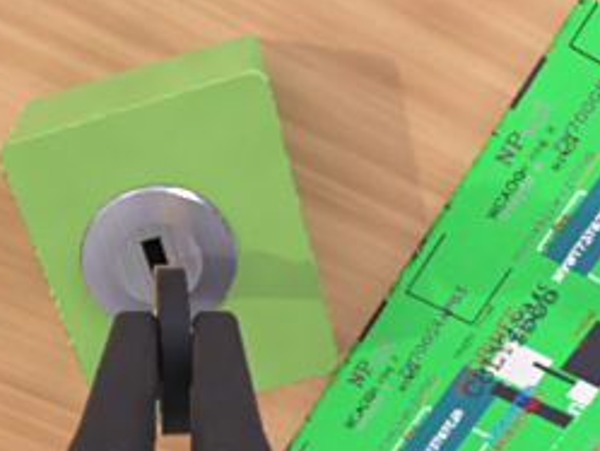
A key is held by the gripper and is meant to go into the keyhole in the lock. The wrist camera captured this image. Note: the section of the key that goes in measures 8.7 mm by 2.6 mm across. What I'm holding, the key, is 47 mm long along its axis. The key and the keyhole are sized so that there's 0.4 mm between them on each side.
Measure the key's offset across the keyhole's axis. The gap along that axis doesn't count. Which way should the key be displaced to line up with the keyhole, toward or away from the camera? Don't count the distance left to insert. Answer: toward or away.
toward
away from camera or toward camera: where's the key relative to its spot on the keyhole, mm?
away from camera, 1.7 mm
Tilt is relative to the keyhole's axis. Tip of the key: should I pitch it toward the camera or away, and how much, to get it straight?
Toward, 8°
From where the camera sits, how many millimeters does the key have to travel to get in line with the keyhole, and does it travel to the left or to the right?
0.7 mm, to the left
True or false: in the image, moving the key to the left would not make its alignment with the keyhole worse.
True
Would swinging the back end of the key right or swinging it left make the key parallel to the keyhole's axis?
left
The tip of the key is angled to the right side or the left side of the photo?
It is angled to the left side.
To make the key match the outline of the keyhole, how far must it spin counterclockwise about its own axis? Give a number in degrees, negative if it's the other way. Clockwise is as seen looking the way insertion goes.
16
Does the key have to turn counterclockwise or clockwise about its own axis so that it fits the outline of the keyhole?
counterclockwise
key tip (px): [161, 279]
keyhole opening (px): [158, 264]
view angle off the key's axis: 16°
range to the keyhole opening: 17.8 cm
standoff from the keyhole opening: 2.5 mm
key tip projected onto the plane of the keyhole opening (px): [161, 273]
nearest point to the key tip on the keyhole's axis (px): [157, 269]
